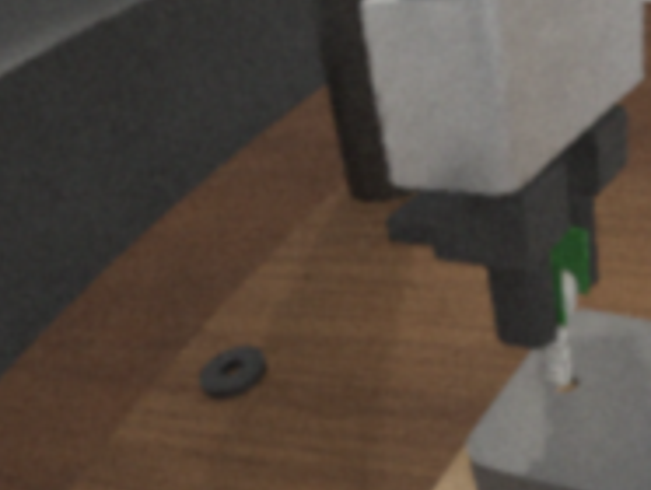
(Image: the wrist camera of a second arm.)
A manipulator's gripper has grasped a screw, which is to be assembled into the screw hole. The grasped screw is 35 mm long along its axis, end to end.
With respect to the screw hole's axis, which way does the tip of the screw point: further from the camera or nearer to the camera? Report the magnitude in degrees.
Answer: Hard to tell from this view: somewhere between 21° nearer and 10° further. A closer look or another angle would help.
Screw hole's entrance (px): (565, 384)
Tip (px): (558, 379)
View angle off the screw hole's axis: 51°
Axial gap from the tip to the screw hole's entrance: 2 mm
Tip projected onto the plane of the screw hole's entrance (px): (559, 383)
